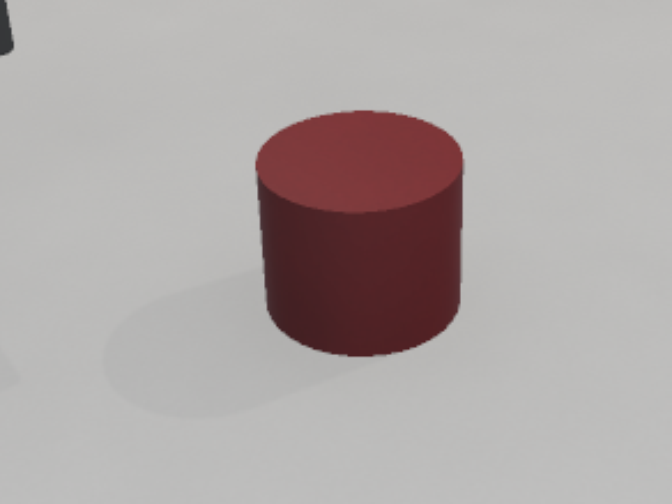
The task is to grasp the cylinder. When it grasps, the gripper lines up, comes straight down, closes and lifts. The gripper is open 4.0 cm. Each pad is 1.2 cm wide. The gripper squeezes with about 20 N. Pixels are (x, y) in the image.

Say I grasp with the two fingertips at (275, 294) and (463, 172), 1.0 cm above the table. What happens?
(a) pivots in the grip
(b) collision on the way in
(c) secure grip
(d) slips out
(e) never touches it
c
